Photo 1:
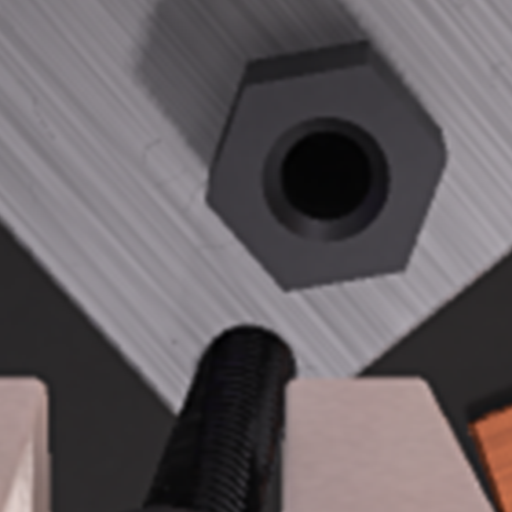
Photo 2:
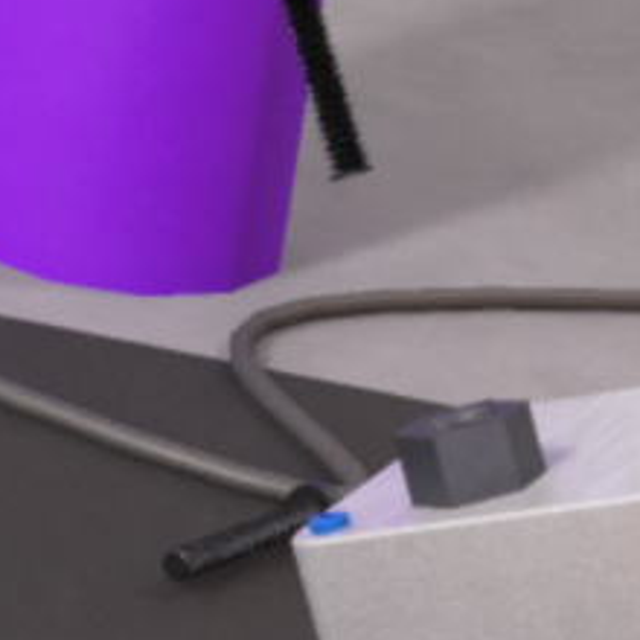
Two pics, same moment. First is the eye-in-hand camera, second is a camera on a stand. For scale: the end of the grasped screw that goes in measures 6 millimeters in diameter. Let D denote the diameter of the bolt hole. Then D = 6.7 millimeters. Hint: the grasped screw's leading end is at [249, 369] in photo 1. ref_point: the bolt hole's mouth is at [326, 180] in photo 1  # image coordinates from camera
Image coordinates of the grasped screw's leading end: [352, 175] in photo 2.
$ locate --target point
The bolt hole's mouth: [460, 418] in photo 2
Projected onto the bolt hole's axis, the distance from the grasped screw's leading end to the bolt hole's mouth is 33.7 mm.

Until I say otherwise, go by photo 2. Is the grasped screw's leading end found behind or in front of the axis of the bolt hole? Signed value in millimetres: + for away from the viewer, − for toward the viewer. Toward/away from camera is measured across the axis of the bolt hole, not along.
2.9
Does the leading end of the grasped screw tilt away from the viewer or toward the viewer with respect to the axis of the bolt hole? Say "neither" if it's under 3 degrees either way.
Toward
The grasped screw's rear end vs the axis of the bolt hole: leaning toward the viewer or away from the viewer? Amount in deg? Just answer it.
Away, 4 degrees
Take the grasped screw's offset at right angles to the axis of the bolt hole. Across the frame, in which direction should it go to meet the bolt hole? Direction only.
right
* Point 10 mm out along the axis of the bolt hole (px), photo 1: [327, 213]
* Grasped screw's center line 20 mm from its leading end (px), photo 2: [307, 26]
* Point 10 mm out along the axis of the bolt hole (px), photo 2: [440, 344]
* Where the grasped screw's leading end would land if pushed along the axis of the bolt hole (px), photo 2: [419, 424]
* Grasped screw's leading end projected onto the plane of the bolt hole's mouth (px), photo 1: [259, 229]
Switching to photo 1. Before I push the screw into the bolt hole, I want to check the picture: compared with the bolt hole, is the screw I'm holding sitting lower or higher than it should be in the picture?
lower
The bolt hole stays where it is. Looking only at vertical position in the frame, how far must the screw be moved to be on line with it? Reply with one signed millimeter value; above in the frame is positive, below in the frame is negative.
+3.6 mm
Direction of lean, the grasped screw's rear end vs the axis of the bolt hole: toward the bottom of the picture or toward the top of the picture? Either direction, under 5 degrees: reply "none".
none
